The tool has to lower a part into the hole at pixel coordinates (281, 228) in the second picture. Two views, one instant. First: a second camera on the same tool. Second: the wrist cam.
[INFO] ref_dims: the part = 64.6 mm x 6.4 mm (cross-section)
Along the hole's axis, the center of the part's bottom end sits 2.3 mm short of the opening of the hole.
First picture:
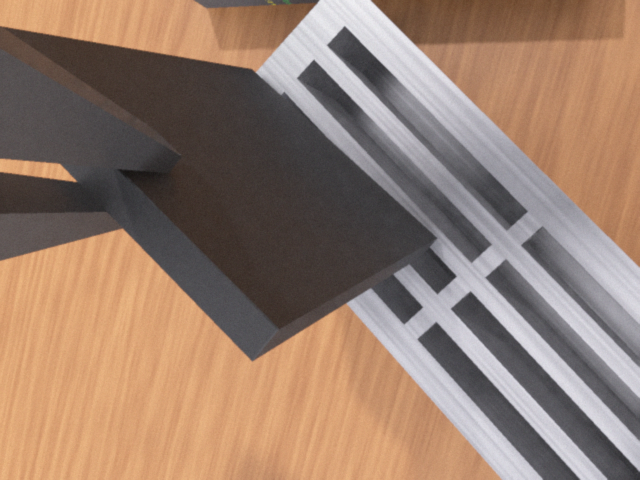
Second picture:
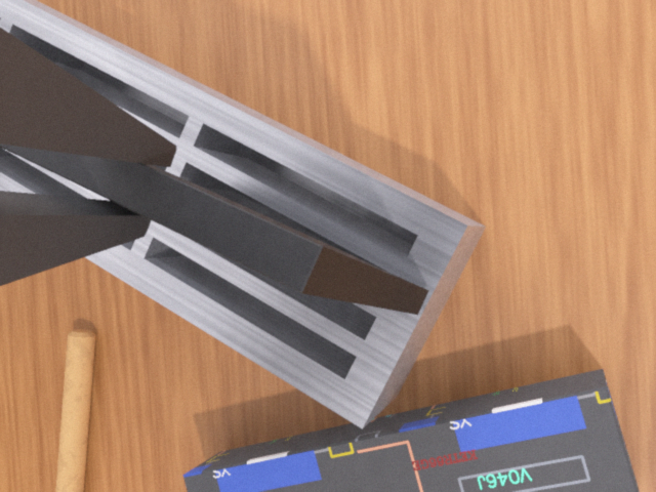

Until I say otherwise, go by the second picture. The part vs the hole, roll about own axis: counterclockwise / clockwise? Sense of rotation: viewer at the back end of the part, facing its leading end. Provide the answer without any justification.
Counterclockwise
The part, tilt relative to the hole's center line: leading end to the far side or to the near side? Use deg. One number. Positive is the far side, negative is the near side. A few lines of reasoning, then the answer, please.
Leading end at [306, 248]
50 mm back along its center line: [220, 216]
If it were straight, that would be at [210, 254]
The difference has a component of 9.4 px to the near side
At about 4.89 px/mm, that's 9.4 / 4.89 = 1.9 mm
Its back end leans asin(1.9 / 50) = 2° that way, so its leading end points to the far side
Final answer: 2
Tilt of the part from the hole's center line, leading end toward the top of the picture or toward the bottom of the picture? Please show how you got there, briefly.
Leading end at [306, 248]
50 mm back along its center line: [220, 216]
If it were straight, that would be at [210, 254]
The difference has a component of 38.2 px toward the top of the picture
At about 5.45 px/mm, that's 38.2 / 5.45 = 7.0 mm
Its back end leans asin(7.0 / 50) = 8° that way, so its leading end points toward the bottom of the picture
Final answer: Down
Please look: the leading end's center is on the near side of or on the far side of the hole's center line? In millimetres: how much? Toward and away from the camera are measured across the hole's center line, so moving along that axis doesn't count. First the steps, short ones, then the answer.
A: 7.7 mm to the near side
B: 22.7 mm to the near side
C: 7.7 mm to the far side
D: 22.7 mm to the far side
The second picture: leading end at [306, 248], hole at [281, 228]
The first picture: leading end at [334, 160], hole at [358, 189]
Let g be the gap along the axis, d the offset away from the second picture's camera, and s the offset downward in the second picture
s ≈ 5.3 mm
In the second picture it looks -6.4 mm out along the axis: 0.38 g + 0.92 d - 0.03 s = -6.4
In the first picture it looks 7.3 mm out along the axis: 0.27 g - 0.95 d - 0.12 s = 7.3
Solving: g = 2.3 mm, d = -7.7 mm
Final answer: A
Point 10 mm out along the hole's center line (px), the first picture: [347, 187]
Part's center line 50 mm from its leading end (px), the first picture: [233, 170]
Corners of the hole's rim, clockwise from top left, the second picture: [186, 161], [397, 276], [385, 300], [176, 184]
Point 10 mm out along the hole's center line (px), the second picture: [265, 227]
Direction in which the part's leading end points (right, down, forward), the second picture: [0.28, 0.12, 0.95]
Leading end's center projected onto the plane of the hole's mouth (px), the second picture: [309, 248]
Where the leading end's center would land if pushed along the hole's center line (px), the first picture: [337, 161]
